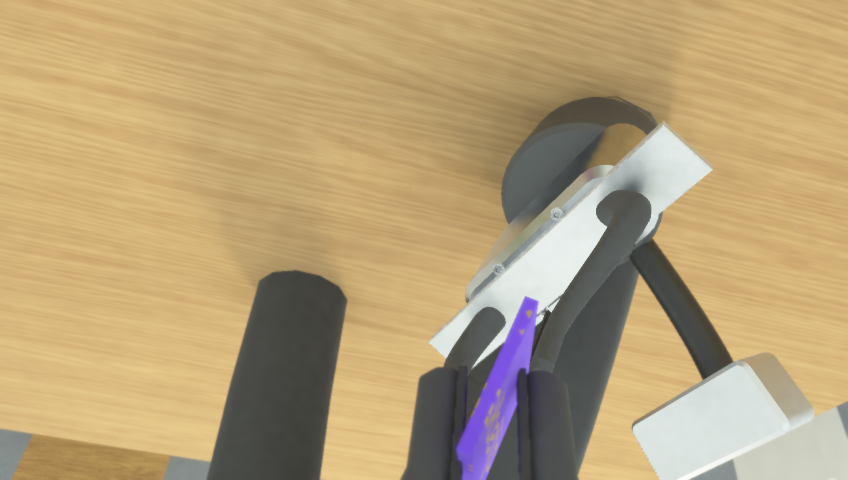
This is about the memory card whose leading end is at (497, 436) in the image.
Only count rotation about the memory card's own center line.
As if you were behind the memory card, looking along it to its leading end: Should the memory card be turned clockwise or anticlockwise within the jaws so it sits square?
anticlockwise
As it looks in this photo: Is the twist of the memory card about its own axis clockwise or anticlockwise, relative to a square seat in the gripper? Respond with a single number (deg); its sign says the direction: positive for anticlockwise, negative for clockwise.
-22
